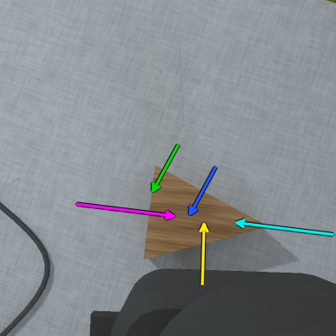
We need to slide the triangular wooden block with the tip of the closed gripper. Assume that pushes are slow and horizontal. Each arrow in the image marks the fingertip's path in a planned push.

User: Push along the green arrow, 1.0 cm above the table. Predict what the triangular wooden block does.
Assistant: It slides, and turns counterclockwise by about 30° (seen from above).

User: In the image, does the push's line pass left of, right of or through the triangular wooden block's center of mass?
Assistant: Left of it

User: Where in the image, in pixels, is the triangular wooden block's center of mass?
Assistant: [188, 216]

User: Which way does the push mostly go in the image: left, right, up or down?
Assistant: down

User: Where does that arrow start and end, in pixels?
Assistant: From [177, 145] to [152, 190]
